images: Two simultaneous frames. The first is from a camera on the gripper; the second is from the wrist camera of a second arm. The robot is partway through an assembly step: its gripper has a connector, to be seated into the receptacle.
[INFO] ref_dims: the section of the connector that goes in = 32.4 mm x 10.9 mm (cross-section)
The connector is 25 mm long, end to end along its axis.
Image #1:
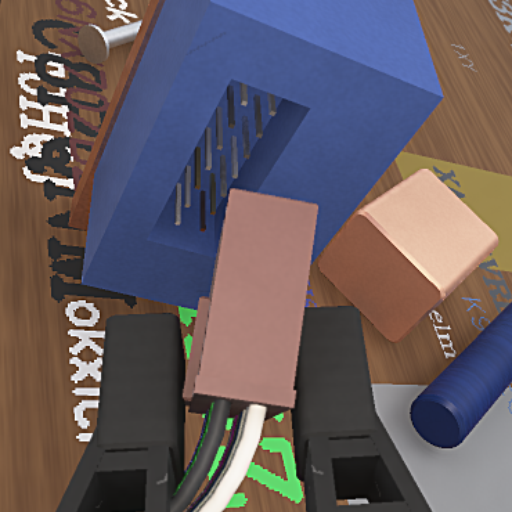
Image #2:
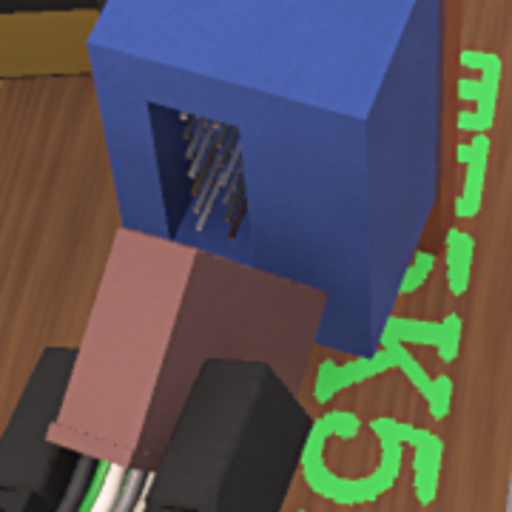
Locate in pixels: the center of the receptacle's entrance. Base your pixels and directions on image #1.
(222, 179)
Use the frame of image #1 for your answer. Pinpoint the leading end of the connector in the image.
(260, 234)
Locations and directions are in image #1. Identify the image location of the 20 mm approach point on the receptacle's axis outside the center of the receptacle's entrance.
(225, 288)
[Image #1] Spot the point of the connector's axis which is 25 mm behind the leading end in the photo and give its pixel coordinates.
(232, 409)
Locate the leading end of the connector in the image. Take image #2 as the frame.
(228, 260)
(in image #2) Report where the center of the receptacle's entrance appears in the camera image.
(203, 190)
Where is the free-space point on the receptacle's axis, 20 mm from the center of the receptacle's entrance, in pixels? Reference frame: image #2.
(139, 329)
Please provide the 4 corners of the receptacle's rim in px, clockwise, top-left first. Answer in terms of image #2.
(146, 100), (239, 127), (254, 271), (170, 246)
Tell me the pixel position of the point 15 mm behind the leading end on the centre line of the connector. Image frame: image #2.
(190, 383)
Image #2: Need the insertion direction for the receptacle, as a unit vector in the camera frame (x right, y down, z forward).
[0.33, -0.76, 0.56]
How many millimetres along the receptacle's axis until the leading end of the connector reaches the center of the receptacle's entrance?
7.6 mm
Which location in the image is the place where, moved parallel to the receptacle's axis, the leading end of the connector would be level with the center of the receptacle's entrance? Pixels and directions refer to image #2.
(251, 208)
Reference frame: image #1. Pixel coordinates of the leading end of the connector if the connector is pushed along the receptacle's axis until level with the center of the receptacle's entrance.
(257, 195)
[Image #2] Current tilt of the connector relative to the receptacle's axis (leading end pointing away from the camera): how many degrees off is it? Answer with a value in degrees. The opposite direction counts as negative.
-25.7
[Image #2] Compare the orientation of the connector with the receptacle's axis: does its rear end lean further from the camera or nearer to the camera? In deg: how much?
further, 25.7°
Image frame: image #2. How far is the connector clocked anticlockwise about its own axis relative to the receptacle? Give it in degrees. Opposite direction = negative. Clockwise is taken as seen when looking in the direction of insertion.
+17.6
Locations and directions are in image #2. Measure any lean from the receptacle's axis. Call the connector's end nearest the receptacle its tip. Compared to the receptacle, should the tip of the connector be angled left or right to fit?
Right.
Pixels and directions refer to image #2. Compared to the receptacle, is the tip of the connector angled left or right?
Left.
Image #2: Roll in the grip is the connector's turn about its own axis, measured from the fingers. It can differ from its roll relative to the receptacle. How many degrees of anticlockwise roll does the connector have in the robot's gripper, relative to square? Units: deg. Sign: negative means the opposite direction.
-5.0
